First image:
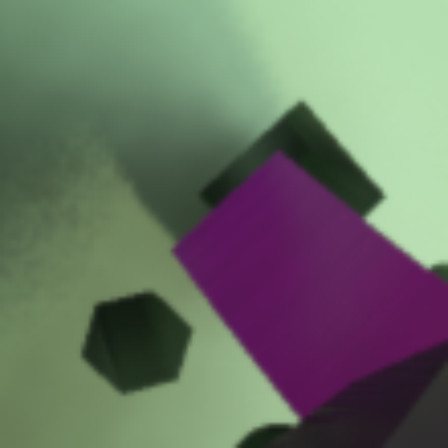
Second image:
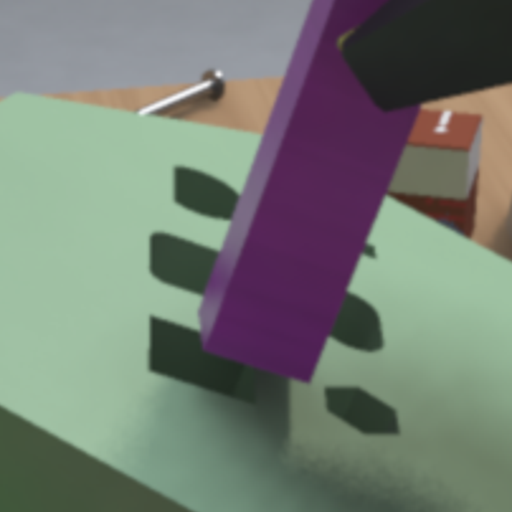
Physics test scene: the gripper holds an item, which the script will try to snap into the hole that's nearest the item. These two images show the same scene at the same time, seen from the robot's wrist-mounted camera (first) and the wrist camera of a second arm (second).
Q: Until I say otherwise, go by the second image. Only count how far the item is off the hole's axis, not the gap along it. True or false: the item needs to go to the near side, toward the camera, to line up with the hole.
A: True

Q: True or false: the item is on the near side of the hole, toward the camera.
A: False

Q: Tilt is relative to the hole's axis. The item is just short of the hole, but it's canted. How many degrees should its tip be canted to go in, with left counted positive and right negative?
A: +2.2°

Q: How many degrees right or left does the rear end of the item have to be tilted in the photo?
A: 2.2° right.

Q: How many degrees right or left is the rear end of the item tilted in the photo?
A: 2.2° left.

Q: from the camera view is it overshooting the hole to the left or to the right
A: to the right

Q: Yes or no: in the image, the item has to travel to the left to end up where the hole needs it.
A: Yes

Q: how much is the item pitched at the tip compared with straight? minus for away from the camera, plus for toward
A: +9.6°

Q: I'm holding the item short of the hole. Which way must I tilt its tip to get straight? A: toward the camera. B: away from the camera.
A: B
